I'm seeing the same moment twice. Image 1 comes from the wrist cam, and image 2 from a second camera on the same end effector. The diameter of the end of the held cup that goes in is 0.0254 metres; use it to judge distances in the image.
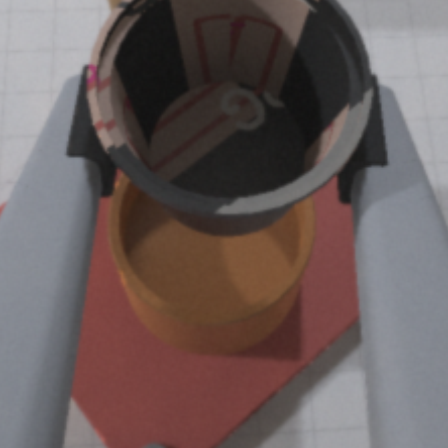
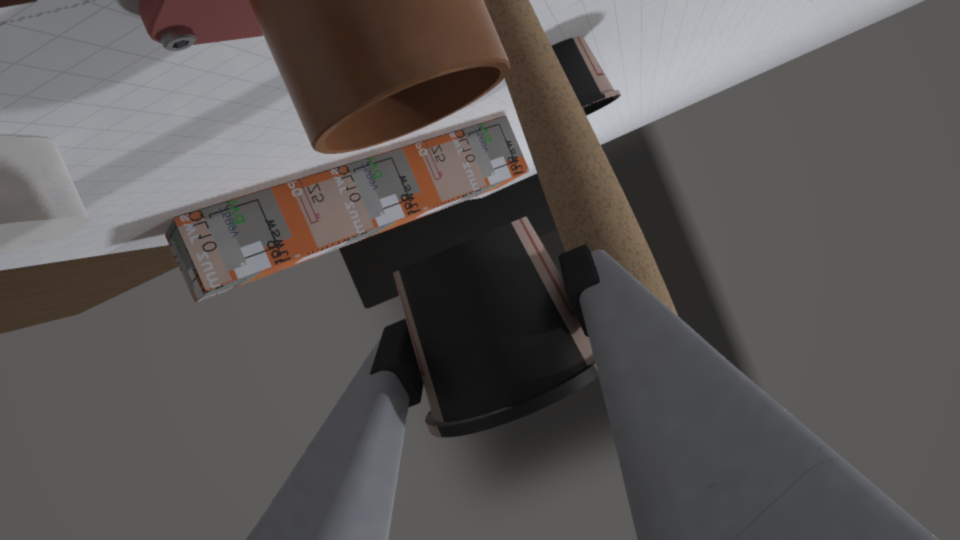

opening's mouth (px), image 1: [212, 217]
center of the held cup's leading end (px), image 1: [227, 154]
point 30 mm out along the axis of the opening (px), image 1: [211, 157]
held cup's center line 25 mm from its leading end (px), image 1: [230, 85]
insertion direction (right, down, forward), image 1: [-0.04, 0.47, 0.88]
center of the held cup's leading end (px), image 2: [459, 244]
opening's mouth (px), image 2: [413, 111]
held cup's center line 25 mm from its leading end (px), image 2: [514, 374]
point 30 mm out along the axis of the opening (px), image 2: [482, 272]
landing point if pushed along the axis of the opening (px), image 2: [405, 118]
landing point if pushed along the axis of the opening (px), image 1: [225, 203]

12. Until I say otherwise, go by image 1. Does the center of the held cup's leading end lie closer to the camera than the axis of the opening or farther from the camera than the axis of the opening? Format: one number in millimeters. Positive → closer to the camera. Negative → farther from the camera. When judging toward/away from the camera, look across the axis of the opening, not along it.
-2.7

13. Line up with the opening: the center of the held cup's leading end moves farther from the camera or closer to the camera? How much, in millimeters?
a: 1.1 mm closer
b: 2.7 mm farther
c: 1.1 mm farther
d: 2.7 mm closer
d

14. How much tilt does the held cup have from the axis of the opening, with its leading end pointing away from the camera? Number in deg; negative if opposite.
0
